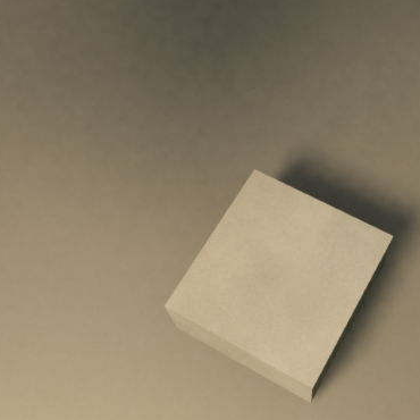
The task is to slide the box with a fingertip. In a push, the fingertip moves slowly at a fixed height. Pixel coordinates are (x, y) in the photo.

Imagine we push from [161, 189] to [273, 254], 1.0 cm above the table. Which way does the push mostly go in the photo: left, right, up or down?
right

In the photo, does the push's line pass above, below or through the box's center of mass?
Above it

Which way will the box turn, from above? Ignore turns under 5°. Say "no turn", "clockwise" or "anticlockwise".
clockwise
